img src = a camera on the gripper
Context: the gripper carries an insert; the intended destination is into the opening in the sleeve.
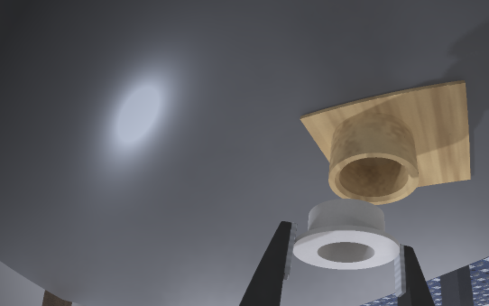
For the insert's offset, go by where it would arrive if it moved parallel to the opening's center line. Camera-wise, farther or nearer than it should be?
Nearer

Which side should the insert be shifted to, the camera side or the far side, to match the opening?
The far side, 3.4 mm.

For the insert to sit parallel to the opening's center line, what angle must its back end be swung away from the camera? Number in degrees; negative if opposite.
-1
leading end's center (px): x=346, y=218
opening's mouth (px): x=373, y=182
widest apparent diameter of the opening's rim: 70 px
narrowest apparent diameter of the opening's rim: 40 px
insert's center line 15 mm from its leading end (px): x=346, y=250
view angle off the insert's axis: 63°

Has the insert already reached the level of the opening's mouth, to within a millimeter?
no
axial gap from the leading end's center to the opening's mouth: 21.5 mm
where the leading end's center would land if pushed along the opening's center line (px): x=347, y=177
